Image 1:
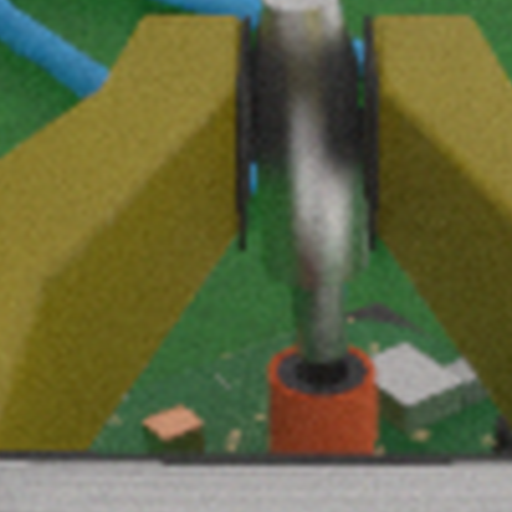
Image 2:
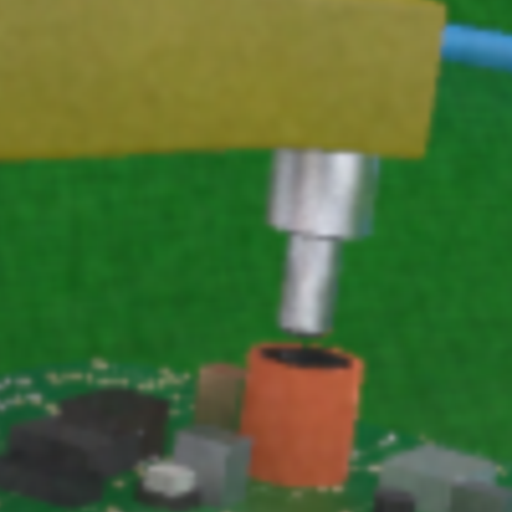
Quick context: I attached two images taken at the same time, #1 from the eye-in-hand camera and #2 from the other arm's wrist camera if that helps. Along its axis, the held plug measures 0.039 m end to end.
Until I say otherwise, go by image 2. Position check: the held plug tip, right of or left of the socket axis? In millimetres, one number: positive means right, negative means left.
-1
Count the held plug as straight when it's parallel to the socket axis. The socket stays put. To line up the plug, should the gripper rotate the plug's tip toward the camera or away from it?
Rotate the tip 3° away from the camera.
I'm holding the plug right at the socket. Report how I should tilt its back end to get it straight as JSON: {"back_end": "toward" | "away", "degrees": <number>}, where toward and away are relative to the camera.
{"back_end": "toward", "degrees": 3}
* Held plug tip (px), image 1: [321, 354]
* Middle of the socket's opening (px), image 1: [322, 371]
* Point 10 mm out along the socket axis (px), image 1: [322, 288]
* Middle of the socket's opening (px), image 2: [306, 357]
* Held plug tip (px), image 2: [303, 334]
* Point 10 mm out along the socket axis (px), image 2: [319, 261]
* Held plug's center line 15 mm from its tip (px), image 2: [322, 188]
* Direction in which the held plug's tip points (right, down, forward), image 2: [-0.14, 0.98, 0.16]
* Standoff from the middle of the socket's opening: 2 mm
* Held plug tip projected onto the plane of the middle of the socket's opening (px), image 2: [300, 357]
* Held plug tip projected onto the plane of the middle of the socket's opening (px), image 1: [321, 374]
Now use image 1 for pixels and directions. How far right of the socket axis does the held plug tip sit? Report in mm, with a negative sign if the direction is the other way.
0
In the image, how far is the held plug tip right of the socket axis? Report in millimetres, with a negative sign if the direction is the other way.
0
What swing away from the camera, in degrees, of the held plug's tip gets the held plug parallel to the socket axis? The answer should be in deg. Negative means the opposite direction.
+1
